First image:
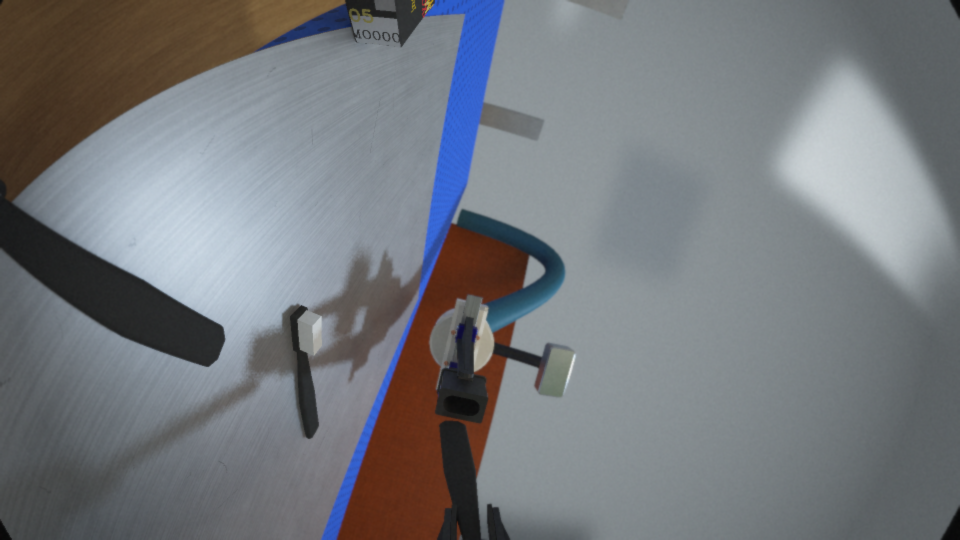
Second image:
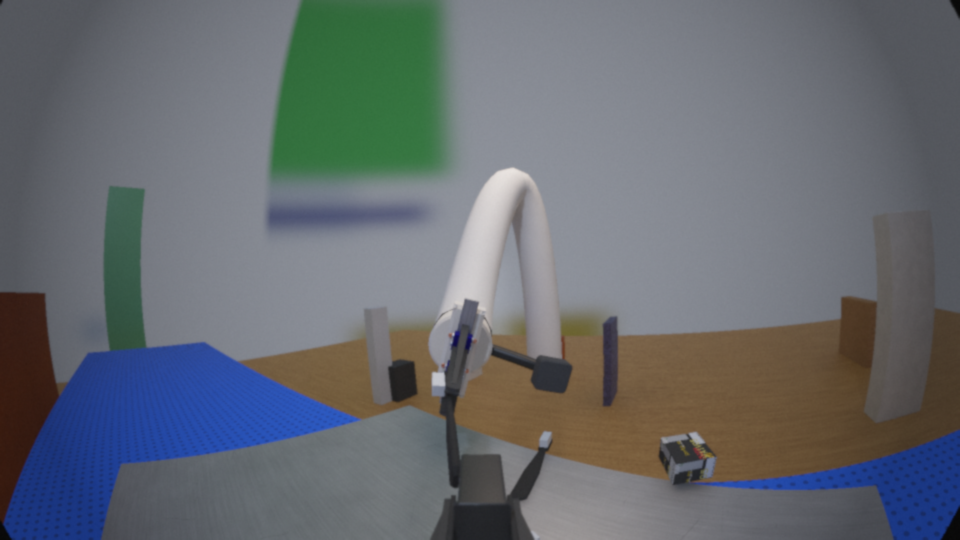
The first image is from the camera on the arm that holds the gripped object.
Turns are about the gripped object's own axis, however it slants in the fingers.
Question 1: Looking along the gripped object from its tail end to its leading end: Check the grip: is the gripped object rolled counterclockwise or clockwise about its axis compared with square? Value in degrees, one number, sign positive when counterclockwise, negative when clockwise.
-9
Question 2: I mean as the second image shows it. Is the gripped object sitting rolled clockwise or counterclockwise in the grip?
Counterclockwise
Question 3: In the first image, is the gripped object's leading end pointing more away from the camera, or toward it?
Away
